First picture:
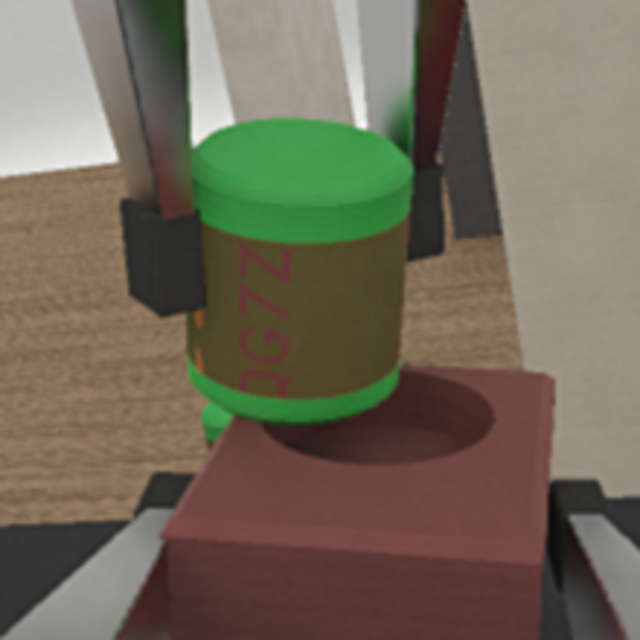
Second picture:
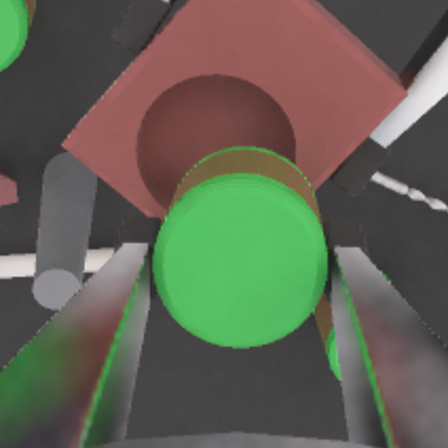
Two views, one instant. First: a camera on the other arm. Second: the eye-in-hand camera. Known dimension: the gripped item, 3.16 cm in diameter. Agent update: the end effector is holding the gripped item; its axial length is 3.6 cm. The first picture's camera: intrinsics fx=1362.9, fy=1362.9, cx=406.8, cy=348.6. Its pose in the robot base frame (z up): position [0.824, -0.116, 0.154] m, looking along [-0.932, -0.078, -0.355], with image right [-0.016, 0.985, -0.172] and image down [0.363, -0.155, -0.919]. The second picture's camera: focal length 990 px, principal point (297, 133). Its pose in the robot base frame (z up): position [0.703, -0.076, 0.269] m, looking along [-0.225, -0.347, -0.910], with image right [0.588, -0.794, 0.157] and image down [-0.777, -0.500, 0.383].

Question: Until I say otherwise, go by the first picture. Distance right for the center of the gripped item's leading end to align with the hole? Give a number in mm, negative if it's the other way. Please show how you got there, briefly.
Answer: Leading end at (293, 379), hole at (377, 413)
Gap along the axis ≈ 2.0 mm
Pushed straight in, it lands at (293, 391)
Its miss has a component of 83.9 px left
Scale that way ≈ 6.74 px/mm
Offset = 83.9 / 6.74 = 12.4 mm
Answer: 12.4

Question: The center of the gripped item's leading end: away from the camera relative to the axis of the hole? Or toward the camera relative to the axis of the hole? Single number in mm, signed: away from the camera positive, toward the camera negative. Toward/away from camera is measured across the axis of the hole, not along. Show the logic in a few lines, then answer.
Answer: The first picture: leading end at (293, 379), hole at (377, 413)
The second picture: leading end at (245, 216), hole at (216, 152)
Let g be the gap along the axis, d the offset away from the first picture's camera, and s the offset to the right in the first picture
s ≈ -12.5 mm
In the first picture it looks 5.1 mm out along the axis: 0.91 g + 0.41 d + 0.01 s = 5.1
In the second picture it looks 12.0 mm out along the axis: 0.31 g + 0.9 d - 0.3 s = 12.0
Solving: g = 1.9 mm, d = 8.5 mm
Answer: 8.5

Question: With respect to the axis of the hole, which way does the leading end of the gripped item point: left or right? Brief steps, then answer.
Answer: Leading end at (293, 379)
30 mm back along its center line: (298, 192)
If it were straight, that would be at (289, 185)
The difference has a component of 9.7 px right
At about 7.08 px/mm, that's 9.7 / 7.08 = 1.4 mm
Its tail end leans asin(1.4 / 30) = 3° that way, so its leading end points left
Answer: left

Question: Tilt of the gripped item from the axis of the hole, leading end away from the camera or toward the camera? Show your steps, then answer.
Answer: Leading end at (293, 379)
30 mm back along its center line: (298, 192)
If it were straight, that would be at (289, 185)
The difference has a component of 6.0 px toward the camera
At about 1.8 px/mm, that's 6.0 / 1.8 = 3.3 mm
Its tail end leans asin(3.3 / 30) = 6° that way, so its leading end points away from the camera
Answer: away
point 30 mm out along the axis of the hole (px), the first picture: (378, 214)
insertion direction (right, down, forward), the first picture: [-0.01, 0.93, 0.36]
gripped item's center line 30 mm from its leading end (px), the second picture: (241, 257)
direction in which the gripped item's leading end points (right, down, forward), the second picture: [-0.03, -0.17, 0.99]
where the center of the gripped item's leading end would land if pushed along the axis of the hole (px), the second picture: (245, 213)
